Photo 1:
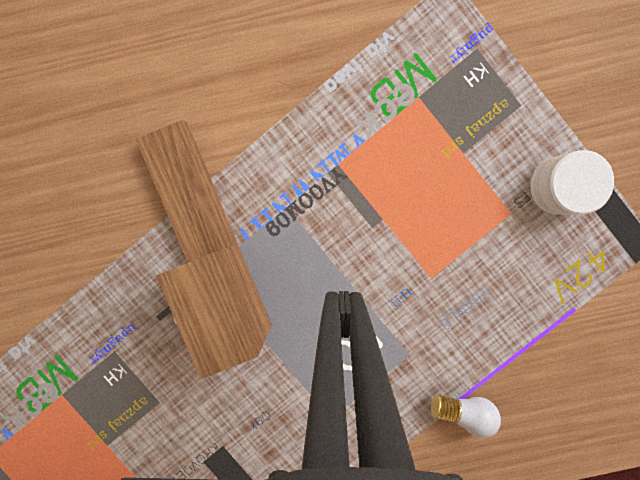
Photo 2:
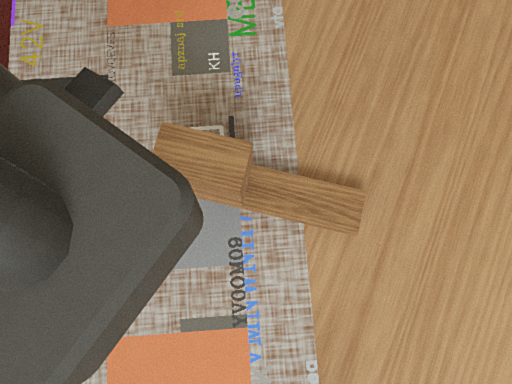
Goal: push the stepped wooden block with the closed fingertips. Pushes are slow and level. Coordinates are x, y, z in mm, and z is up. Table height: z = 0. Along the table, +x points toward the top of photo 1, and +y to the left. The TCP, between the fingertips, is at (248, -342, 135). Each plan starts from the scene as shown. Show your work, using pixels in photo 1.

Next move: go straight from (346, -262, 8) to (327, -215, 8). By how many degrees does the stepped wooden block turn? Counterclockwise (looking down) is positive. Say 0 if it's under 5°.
Center of mass: (214, 280)
Path: (223, 130) to (159, 156)
Looking along the push, its line passes 98 mm right of the center of mass.
Pushing on the right turns it counterclockwise.
Answer: 17

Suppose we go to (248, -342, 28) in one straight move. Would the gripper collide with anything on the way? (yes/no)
Path of the gripper's tip: (343, 303) to (334, 268)
Height above the table: 135 mm to 28 mm
Nothing is in the way.
Answer: no

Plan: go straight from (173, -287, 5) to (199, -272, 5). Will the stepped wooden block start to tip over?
Center of mass: (214, 280)
Path: (260, 360) to (240, 327)
The push is 5 mm up, and the edge of the base is 116 mm past the center of mass.
Tipping takes table friction over about 23.2, and most tables have less.
Answer: No

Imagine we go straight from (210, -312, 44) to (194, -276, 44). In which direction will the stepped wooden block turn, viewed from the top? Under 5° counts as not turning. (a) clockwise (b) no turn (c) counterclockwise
Center of mass: (214, 280)
Path: (289, 328) to (234, 351)
Looking along the push, its line passes 47 mm left of the center of mass.
Pushing on the left turns it clockwise.
Answer: a

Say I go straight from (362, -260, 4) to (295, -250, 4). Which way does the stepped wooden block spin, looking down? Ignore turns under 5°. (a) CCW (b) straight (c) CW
Center of mass: (214, 280)
Path: (221, 109) to (209, 201)
Looking along the push, its line passes 18 mm right of the center of mass.
Pushing on the right turns it counterclockwise.
Answer: a
